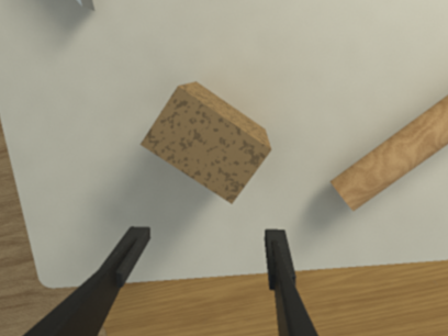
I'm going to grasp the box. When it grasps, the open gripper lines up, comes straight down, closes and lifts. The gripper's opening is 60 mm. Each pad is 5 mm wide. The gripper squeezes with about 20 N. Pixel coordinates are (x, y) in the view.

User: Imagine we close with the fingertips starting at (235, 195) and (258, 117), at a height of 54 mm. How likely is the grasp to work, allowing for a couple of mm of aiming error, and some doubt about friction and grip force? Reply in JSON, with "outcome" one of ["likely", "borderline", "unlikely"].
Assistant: {"outcome": "borderline"}
